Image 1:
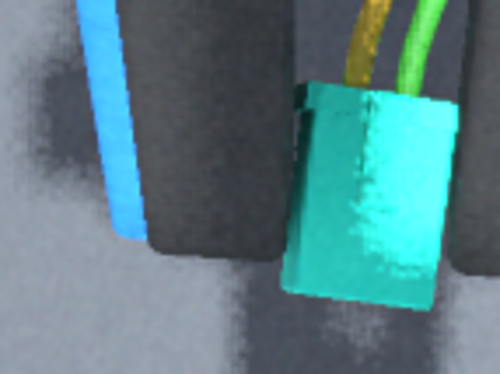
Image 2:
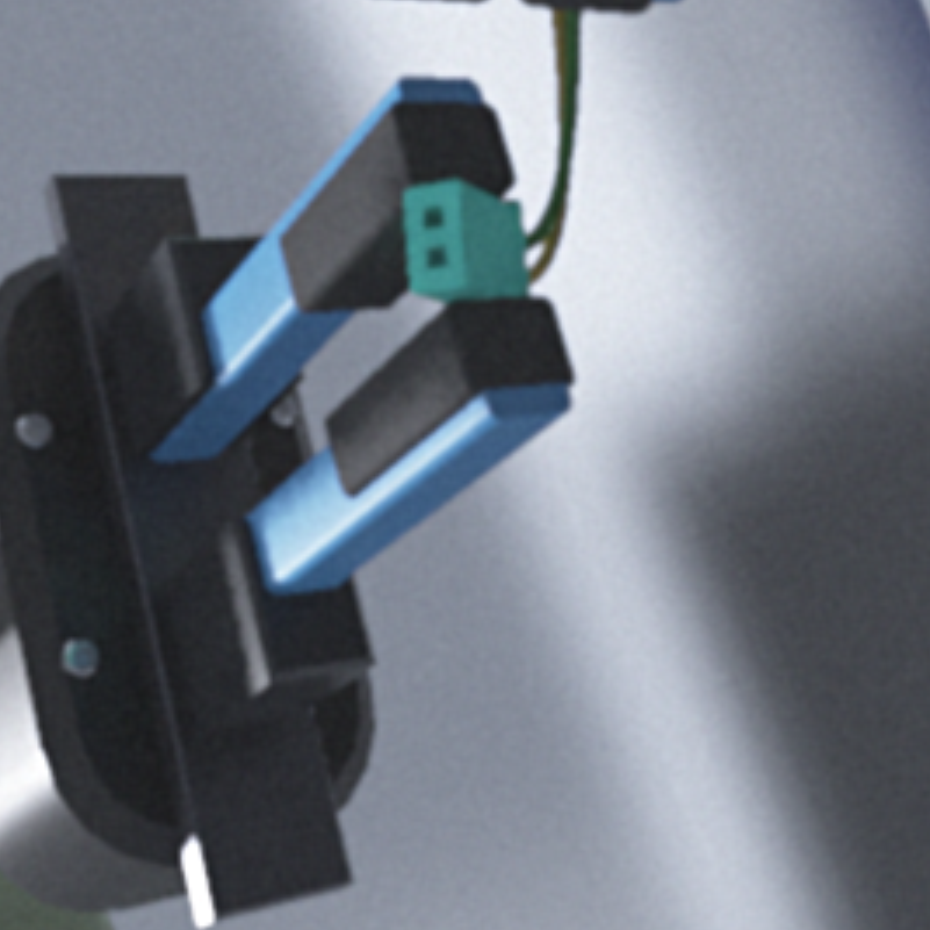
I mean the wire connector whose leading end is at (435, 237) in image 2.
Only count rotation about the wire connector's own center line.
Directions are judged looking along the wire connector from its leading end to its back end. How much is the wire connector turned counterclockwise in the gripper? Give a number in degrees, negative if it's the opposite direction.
-13
